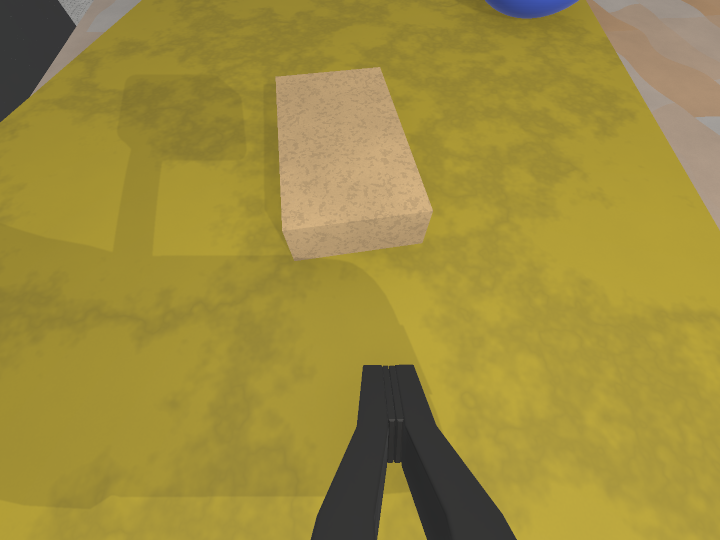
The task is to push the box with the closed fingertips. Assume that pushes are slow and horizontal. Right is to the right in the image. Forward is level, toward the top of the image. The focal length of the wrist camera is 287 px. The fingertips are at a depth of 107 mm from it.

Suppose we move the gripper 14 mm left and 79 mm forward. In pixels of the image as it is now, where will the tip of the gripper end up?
[352, 216]

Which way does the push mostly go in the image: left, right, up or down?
up

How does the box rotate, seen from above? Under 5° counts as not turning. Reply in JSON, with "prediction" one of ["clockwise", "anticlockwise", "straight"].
{"prediction": "straight"}

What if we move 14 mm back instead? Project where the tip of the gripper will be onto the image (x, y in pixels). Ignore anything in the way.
[389, 426]

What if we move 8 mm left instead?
[366, 384]

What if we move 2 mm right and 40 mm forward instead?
[389, 286]
